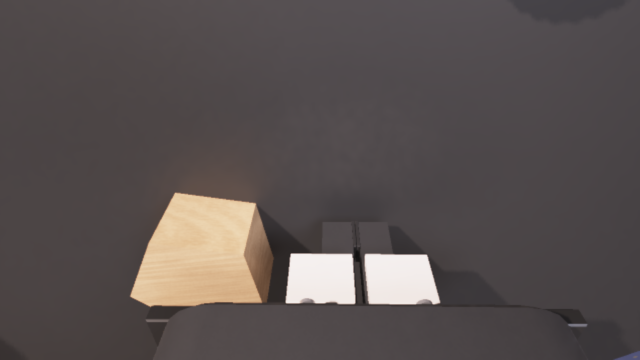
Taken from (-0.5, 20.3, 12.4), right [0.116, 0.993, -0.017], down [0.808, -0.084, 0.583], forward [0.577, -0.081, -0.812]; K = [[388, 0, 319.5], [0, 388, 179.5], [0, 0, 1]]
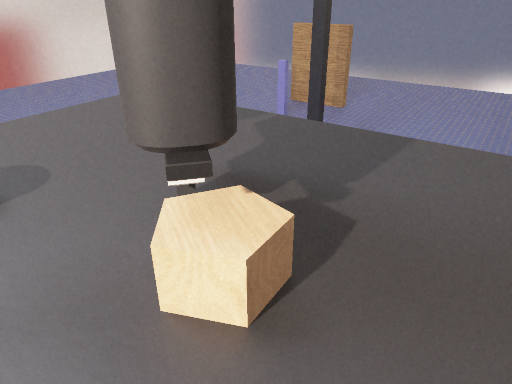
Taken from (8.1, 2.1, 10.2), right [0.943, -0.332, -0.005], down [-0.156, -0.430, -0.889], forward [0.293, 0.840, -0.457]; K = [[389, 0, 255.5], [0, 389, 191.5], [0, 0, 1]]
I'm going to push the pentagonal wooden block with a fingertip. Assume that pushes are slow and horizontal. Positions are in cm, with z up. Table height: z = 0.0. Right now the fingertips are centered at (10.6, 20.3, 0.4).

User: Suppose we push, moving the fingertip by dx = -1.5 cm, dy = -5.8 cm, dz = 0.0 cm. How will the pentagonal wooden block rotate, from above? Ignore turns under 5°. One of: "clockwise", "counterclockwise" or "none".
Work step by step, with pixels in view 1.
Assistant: The push goes from (354, 228) to (207, 212).
In view 1, it goes mostly left.
The center of mass is at (207, 261). Projected to the push's height, it's at (213, 244).
The push's line passes above the center of mass.
Pushing left, above the center of mass, turns it counterclockwise.
Answer: counterclockwise
